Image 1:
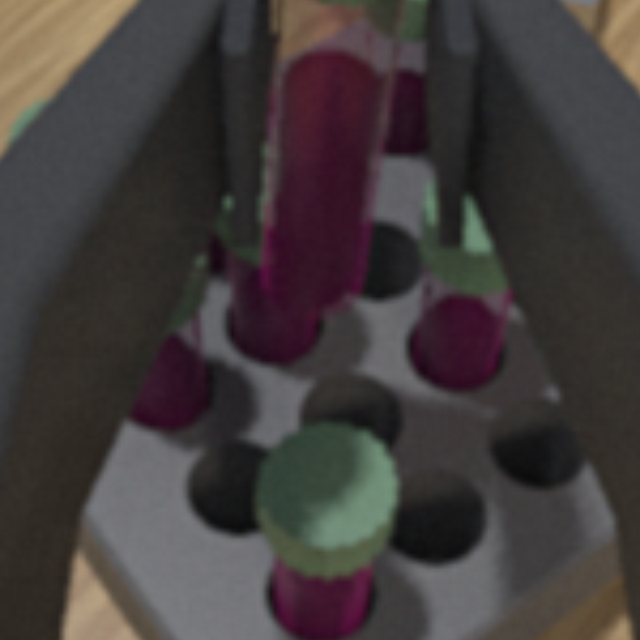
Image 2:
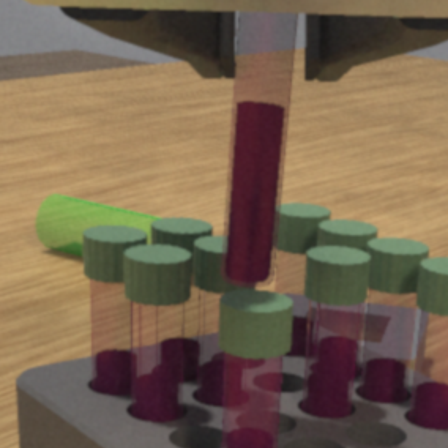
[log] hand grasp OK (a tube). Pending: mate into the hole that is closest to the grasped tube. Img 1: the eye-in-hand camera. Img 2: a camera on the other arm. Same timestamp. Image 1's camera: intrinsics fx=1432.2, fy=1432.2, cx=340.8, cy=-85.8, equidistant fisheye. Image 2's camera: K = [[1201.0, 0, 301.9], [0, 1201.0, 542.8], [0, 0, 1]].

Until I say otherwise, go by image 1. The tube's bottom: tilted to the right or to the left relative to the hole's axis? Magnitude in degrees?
left, 2 degrees
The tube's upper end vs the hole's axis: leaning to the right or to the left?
right
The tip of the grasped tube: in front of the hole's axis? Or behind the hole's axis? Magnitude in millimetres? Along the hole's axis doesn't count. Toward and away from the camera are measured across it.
behind, 2 mm
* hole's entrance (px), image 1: (350, 417)
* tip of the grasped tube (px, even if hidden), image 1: (311, 280)
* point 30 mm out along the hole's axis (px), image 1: (360, 308)
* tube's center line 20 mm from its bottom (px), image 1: (321, 184)
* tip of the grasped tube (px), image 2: (247, 280)
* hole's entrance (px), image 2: (266, 422)
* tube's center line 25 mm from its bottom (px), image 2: (256, 163)
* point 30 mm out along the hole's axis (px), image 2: (272, 295)
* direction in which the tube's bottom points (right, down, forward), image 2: [-0.10, 0.87, 0.49]
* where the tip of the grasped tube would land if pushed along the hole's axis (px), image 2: (241, 416)
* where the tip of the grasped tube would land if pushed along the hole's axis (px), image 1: (308, 401)
